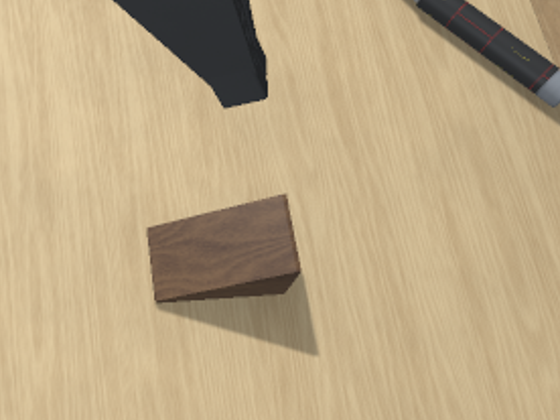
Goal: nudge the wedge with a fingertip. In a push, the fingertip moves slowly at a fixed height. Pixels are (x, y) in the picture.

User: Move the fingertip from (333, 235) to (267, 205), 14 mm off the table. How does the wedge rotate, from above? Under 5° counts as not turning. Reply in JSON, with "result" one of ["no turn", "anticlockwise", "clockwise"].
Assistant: {"result": "anticlockwise"}
